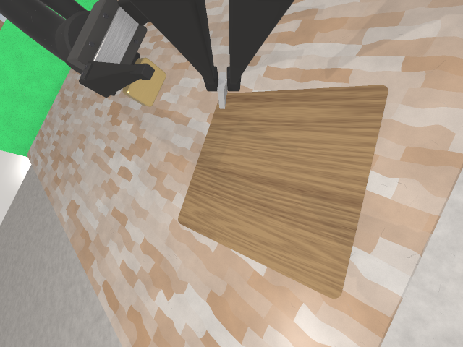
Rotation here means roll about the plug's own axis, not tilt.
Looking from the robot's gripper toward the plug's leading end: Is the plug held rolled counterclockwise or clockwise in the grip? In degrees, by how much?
Clockwise, 5.3 degrees
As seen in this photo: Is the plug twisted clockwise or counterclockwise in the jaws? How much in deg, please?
Clockwise, 5.3 degrees
